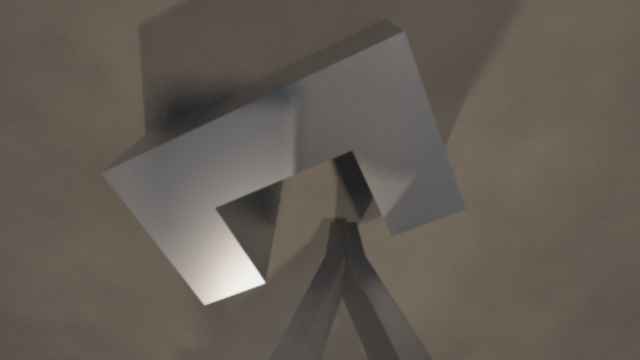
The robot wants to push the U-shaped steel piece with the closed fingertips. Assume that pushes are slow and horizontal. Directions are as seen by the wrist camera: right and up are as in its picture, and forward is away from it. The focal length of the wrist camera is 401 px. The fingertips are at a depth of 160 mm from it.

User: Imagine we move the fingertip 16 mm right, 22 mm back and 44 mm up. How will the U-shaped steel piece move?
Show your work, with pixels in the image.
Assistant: The push goes from [342, 244] to [392, 125].
In the image, it goes mostly up.
The center of mass is at [284, 156]. Projected to the push's height, it's at [286, 151].
The push's line passes right of the center of mass.
Pushing up, right of the center of mass, turns it counterclockwise.
Answer: It slides, and turns counterclockwise by about 30° (seen from above).

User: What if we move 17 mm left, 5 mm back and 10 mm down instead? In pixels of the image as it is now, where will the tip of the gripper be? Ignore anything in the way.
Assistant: [299, 271]
